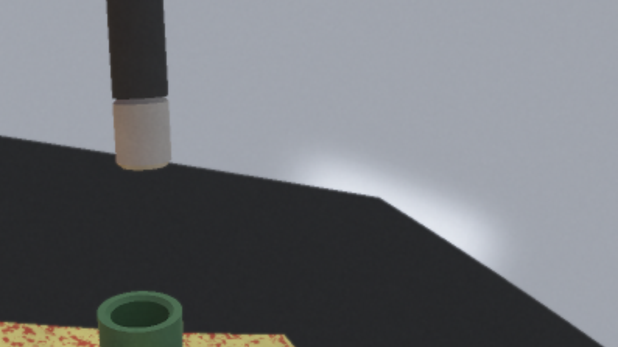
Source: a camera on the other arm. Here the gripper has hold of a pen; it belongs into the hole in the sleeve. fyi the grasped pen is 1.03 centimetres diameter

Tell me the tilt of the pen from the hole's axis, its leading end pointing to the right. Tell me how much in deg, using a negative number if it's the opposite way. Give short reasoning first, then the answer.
Leading end at (144, 165)
20 mm back along its center line: (138, 57)
If it were straight, that would be at (139, 57)
The difference has a component of 0.9 px to the left
At about 5.57 px/mm, that's 0.9 / 5.57 = 0.2 mm
Its tail end leans asin(0.2 / 20) = 1° that way, so its leading end points to the right
Answer: 1

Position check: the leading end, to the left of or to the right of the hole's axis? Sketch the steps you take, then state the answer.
Leading end at (144, 165), hole at (139, 310)
Gap along the axis ≈ 29.6 mm
Pushed straight in, it lands at (150, 307)
Its miss has a component of 11.3 px to the right
Scale that way ≈ 4.98 px/mm
Offset = 11.3 / 4.98 = 2.3 mm
Answer: right

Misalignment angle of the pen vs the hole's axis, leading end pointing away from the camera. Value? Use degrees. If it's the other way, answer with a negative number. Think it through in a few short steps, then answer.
If it were straight, the pen would be seen about 75° from end-on
It's seen about 80° from end-on
Its tail end leans 80 - 75 = 5° further from the camera, so its leading end points nearer to the camera
Answer: -5

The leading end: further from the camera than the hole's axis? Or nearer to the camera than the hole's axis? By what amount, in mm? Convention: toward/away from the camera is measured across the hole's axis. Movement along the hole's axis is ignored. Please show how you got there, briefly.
Leading end at (144, 165), hole at (139, 310)
Gap along the axis ≈ 29.6 mm
Pushed straight in, it lands at (150, 307)
Its miss has a component of 2.4 px further from the camera
Scale that way ≈ 2.37 px/mm
Offset = 2.4 / 2.37 = 1.0 mm
Answer: 1.0 mm further
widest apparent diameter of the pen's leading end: 44 px
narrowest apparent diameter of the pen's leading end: 8 px
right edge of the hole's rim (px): (169, 309)
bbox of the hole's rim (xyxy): [110, 296, 169, 325]
